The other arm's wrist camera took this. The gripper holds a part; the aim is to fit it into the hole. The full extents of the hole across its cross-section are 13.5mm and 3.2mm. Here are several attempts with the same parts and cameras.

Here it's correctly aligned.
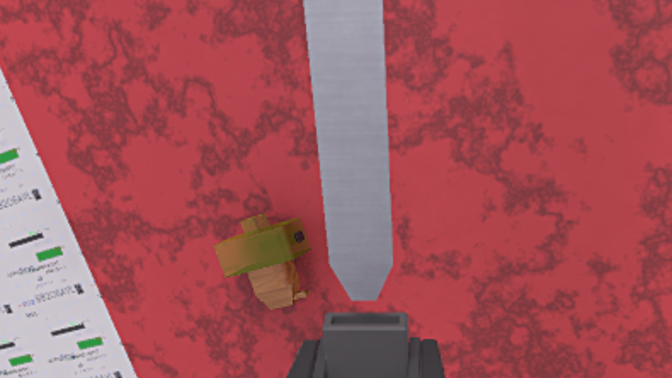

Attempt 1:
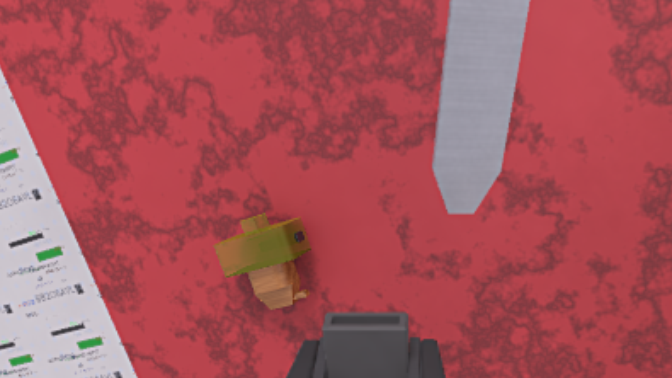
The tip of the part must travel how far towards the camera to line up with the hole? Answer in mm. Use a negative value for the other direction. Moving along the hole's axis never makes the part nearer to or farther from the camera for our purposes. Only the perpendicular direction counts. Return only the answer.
-1.2
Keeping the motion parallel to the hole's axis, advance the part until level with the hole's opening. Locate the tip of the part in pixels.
[458, 320]

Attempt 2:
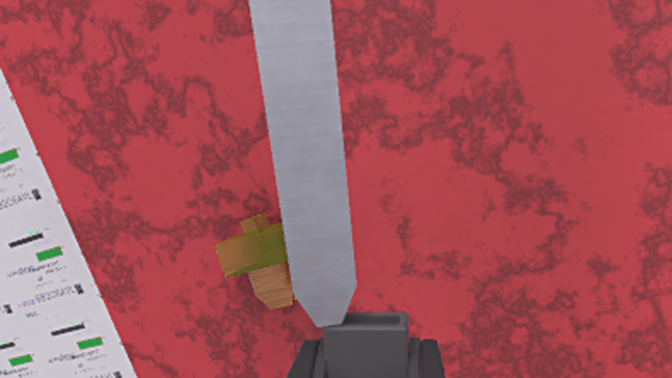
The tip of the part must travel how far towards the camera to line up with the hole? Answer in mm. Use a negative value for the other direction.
-1.8
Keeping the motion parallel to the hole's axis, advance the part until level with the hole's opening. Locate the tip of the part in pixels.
[329, 327]

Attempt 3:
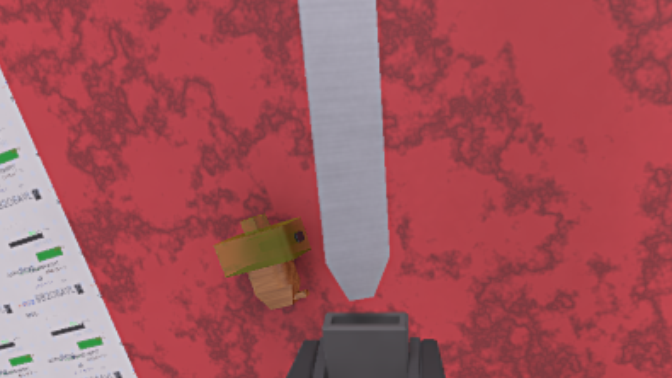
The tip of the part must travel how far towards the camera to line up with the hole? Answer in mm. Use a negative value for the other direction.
-1.5
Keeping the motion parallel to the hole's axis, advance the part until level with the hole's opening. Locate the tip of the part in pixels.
[362, 324]

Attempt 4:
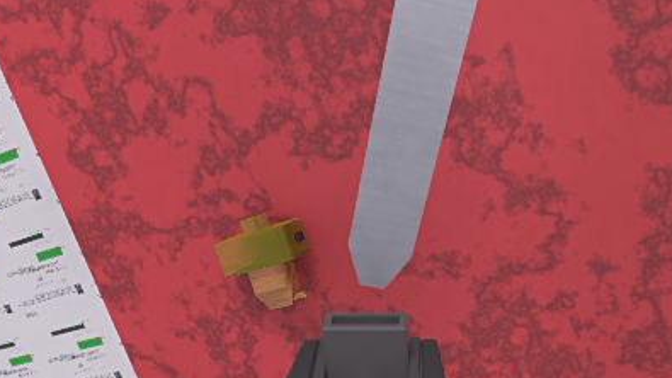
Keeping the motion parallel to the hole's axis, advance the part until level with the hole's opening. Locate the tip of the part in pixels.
[373, 319]

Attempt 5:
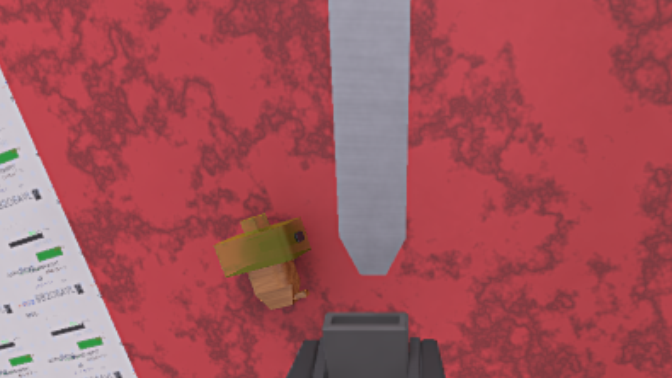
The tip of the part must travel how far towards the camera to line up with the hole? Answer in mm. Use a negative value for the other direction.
-2.1
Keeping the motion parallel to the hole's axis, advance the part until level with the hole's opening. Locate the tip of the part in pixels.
[376, 324]

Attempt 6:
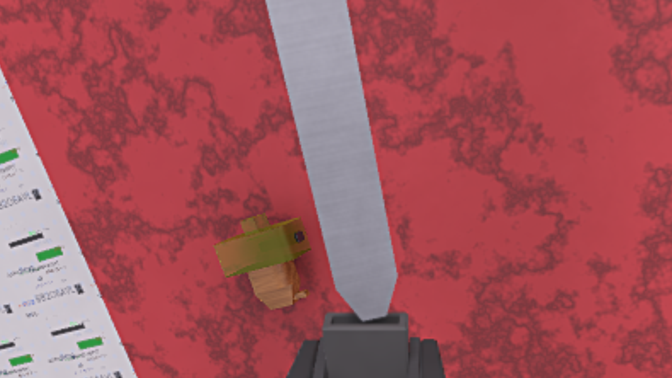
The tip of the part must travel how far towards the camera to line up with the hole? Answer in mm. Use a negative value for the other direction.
-1.5
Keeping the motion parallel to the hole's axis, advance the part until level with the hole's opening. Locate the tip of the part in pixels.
[374, 323]

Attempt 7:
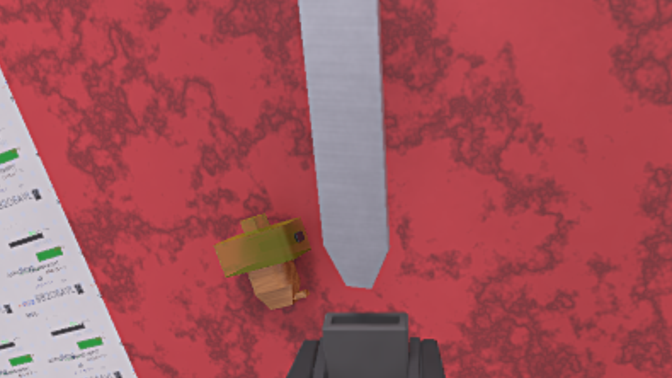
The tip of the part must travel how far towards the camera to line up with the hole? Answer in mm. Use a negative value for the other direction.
-5.4
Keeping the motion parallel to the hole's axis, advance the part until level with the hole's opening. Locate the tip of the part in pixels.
[363, 335]
